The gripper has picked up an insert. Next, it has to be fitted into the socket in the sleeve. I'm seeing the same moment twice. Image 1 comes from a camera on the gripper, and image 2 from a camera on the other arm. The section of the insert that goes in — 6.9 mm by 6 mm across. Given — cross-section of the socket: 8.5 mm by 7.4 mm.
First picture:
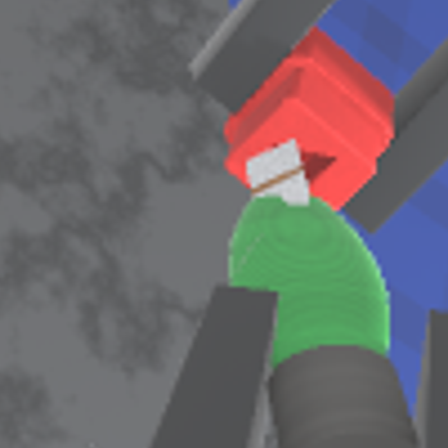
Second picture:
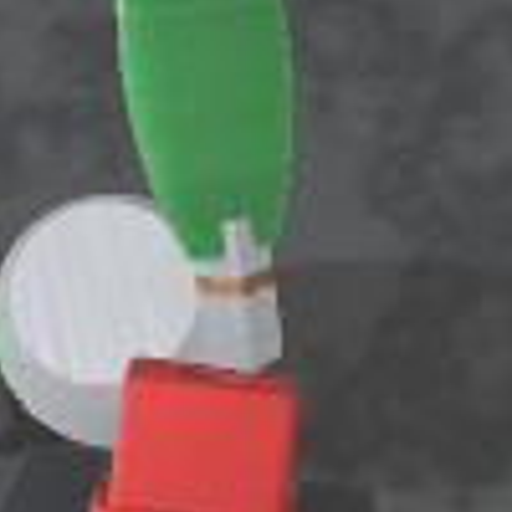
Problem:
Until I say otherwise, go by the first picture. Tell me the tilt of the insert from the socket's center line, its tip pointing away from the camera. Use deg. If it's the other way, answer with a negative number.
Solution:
-4

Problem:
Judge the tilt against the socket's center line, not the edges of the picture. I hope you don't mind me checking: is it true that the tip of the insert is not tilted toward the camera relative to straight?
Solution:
No

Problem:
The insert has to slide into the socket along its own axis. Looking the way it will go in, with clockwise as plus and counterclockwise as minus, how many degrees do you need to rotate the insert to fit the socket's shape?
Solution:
+37°

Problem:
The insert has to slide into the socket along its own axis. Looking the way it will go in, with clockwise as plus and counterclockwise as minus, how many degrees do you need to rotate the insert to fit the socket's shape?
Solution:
+37°

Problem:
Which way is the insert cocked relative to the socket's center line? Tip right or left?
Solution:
Left

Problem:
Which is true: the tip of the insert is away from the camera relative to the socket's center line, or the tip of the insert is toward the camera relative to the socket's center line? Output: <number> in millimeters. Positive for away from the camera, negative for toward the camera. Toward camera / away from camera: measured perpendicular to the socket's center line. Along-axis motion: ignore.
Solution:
-0.8
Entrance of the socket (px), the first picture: (299, 168)
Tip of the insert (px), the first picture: (276, 161)
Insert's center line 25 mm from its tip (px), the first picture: (305, 275)
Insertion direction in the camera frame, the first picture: [0.11, -0.44, 0.89]
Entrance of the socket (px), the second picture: (211, 375)
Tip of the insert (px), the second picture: (248, 364)
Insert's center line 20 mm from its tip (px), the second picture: (218, 136)
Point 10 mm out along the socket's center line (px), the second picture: (225, 261)
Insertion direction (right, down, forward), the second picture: [-0.12, 0.98, 0.14]
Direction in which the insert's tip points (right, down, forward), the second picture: [0.14, 0.97, 0.19]
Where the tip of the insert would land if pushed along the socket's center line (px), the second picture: (246, 378)
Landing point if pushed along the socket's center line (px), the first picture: (277, 157)
